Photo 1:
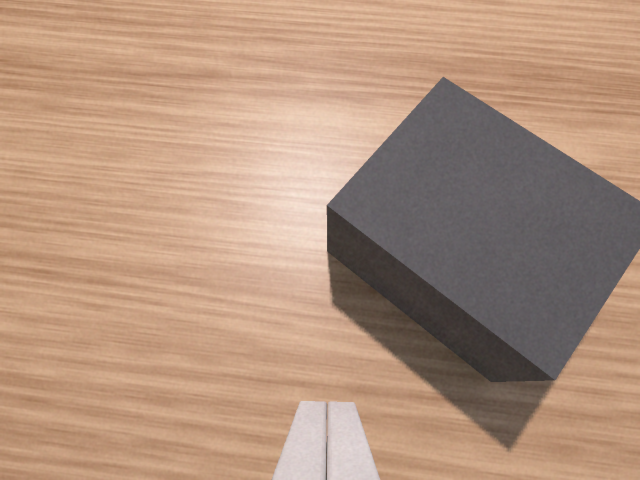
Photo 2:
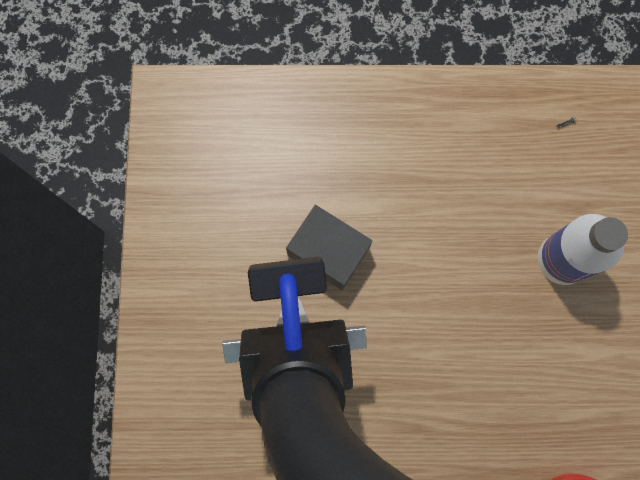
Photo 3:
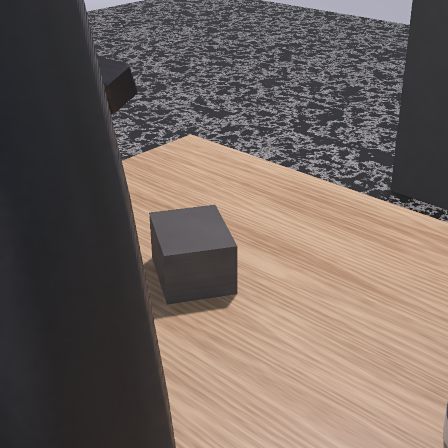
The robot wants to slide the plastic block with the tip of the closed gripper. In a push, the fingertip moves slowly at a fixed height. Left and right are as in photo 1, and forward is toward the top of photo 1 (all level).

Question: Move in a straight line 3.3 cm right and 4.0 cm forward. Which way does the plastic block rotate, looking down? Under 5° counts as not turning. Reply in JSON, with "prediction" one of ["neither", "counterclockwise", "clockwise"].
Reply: {"prediction": "neither"}

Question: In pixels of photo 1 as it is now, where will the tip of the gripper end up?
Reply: [436, 272]

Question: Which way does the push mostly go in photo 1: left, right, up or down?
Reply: up

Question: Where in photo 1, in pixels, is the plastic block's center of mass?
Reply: [468, 235]
